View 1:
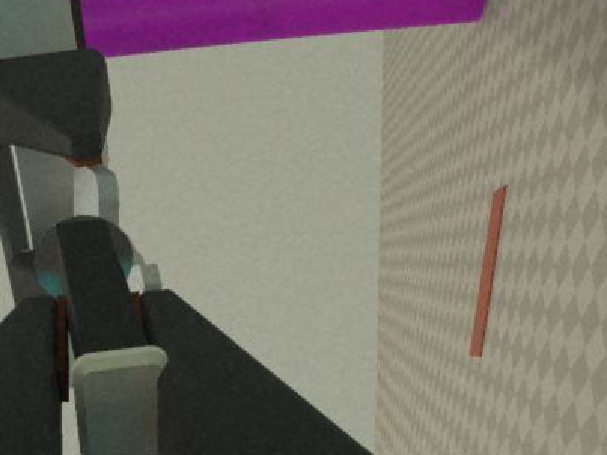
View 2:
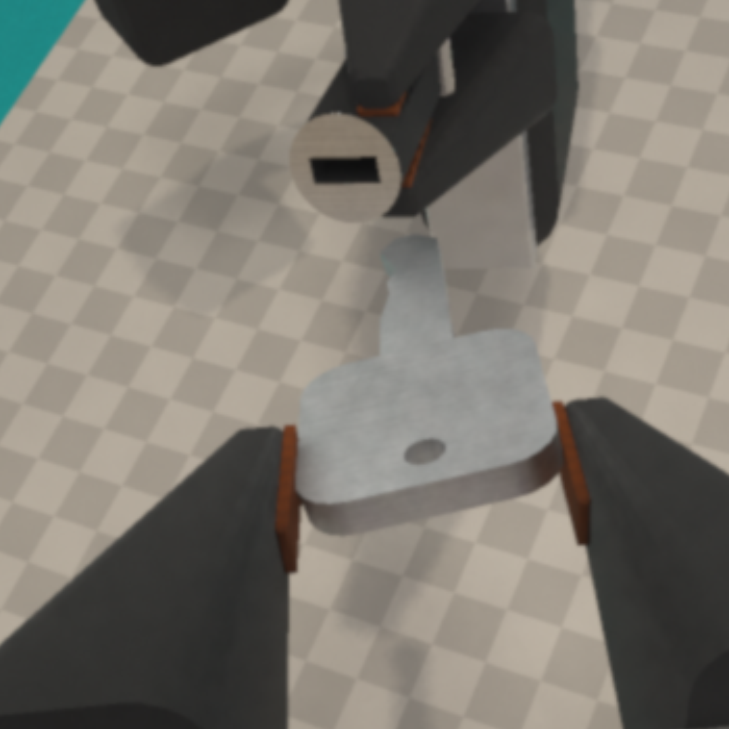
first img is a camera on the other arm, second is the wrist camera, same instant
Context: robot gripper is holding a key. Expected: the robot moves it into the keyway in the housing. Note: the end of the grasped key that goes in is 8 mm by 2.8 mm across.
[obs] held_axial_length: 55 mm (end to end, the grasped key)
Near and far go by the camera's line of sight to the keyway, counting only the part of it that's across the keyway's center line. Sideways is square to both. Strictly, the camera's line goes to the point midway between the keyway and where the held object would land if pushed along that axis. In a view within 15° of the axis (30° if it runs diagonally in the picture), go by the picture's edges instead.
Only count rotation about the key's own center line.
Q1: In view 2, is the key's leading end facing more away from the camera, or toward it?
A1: away
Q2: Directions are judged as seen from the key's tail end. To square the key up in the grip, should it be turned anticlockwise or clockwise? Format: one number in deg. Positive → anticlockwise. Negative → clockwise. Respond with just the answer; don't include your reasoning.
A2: -9
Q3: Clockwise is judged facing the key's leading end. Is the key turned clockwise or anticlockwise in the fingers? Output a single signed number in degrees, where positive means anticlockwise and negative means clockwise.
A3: -9
